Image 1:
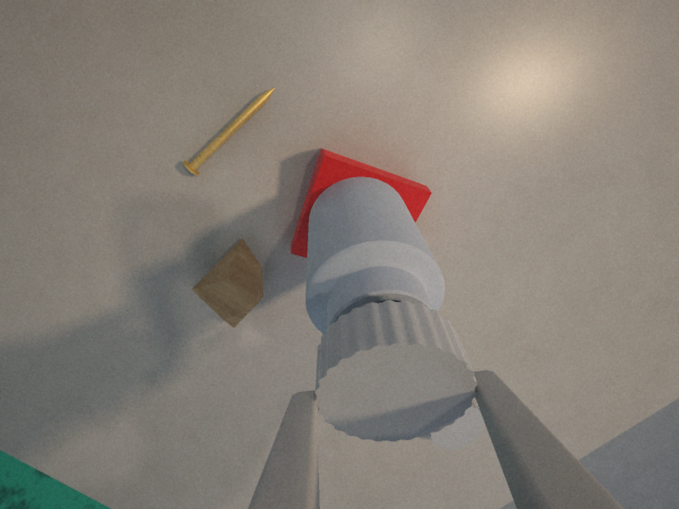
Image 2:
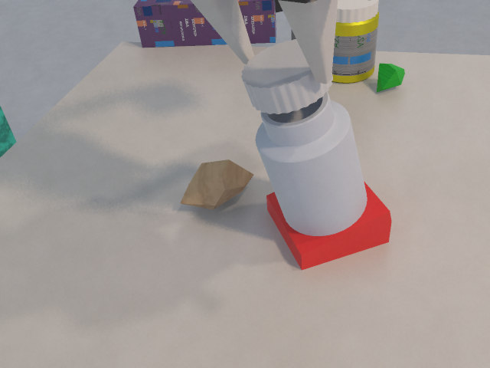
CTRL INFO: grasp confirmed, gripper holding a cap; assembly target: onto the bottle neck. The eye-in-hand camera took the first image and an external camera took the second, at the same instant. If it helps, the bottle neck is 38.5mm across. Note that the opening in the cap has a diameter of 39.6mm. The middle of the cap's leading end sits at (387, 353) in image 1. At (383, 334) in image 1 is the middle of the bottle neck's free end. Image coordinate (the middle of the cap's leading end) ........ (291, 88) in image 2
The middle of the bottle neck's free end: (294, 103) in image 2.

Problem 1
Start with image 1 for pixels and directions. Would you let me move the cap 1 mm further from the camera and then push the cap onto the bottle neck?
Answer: Not yet. Swing the cap's back end 2.5° to the right, pivoting on its leading end. Then make that move, and push it straight on.
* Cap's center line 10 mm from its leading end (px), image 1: (392, 380)
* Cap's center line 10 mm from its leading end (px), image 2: (285, 72)
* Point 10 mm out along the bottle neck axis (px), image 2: (289, 89)
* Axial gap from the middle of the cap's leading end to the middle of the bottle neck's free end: 10 mm
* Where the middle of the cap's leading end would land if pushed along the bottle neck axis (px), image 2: (295, 102)
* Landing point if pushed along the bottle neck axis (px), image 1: (382, 331)

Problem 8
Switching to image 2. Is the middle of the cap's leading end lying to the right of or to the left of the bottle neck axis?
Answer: Right
